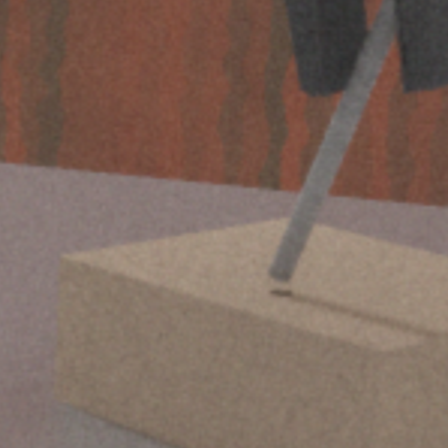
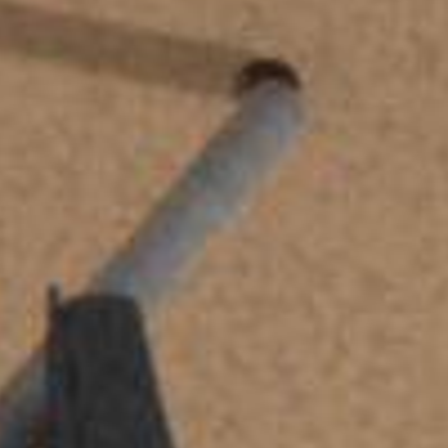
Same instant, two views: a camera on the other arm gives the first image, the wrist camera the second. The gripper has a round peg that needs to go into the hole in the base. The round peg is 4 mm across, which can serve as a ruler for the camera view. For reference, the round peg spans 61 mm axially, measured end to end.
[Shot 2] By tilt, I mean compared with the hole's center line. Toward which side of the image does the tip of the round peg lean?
Right
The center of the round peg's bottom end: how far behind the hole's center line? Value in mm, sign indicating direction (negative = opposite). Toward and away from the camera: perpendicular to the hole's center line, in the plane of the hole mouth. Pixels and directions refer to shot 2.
0
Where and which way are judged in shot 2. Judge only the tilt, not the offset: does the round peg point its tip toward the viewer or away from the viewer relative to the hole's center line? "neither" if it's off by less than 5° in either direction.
neither
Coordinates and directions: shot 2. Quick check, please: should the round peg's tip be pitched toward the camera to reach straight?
No
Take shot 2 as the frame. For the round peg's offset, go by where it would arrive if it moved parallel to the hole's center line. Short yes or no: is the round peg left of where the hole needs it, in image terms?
No
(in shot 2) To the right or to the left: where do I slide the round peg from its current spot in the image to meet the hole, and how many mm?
To the left, 1 mm
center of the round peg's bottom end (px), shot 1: (278, 276)
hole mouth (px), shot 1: (281, 292)
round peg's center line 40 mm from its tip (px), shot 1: (370, 60)
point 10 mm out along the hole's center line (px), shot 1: (285, 233)
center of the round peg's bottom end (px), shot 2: (276, 107)
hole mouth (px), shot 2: (266, 86)
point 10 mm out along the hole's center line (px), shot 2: (256, 168)
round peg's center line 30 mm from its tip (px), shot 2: (65, 365)
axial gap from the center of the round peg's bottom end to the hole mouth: 3 mm
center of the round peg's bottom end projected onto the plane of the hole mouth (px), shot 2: (279, 87)
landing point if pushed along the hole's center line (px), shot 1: (277, 292)
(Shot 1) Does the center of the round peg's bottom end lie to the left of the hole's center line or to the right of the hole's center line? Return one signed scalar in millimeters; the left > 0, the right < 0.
+1
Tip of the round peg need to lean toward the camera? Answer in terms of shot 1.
Yes
